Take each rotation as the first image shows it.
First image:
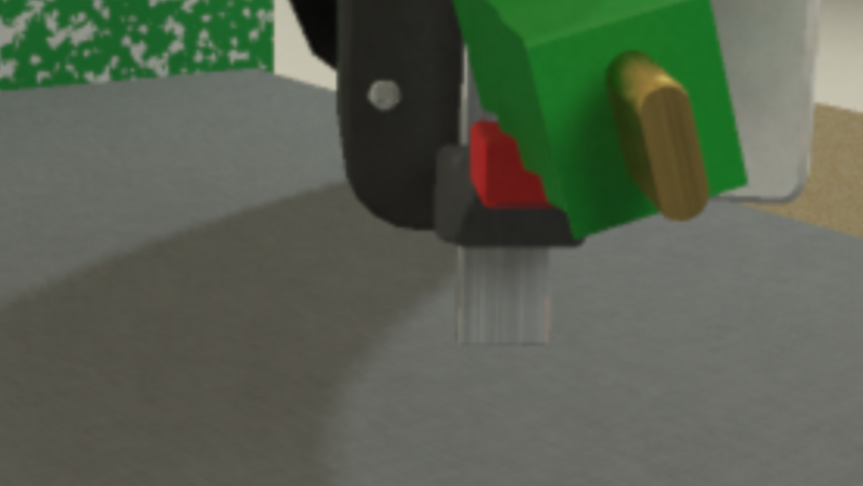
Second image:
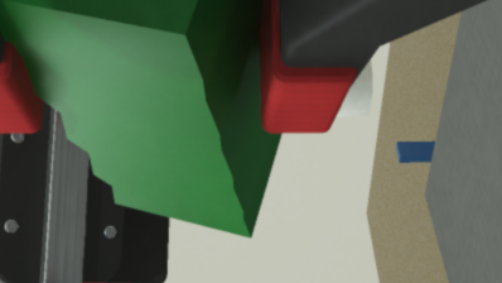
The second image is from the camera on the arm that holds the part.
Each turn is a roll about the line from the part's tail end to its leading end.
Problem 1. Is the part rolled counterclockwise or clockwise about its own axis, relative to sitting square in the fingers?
Counterclockwise
